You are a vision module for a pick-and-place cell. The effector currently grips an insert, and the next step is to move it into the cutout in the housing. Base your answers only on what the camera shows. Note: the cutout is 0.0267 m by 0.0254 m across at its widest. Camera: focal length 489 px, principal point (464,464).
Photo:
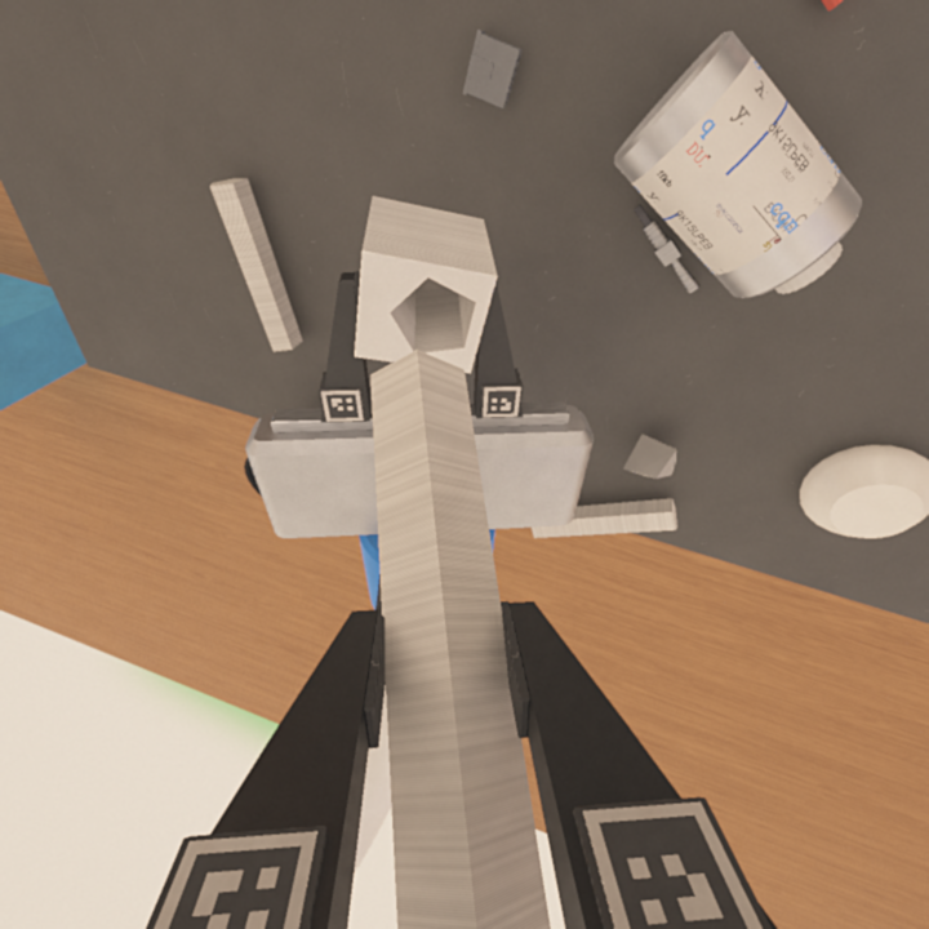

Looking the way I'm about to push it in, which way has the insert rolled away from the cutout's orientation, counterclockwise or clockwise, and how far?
Clockwise, 7°.
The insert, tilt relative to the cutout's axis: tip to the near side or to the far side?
Near side
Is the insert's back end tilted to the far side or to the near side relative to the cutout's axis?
Far side
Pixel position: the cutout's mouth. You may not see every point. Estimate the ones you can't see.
(434,320)
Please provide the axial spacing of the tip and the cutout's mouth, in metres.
0.033
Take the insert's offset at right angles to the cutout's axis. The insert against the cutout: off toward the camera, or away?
toward the camera
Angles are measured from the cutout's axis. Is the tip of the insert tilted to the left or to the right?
The tip is tilted to the left.
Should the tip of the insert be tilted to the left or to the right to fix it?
The tip should be tilted to the right.
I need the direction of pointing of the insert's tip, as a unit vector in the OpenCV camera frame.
[-0.12, -0.89, 0.45]
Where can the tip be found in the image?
(418,381)
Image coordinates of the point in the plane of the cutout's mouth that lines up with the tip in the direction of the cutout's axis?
(418,317)
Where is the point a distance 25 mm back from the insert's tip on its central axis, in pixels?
(426,465)
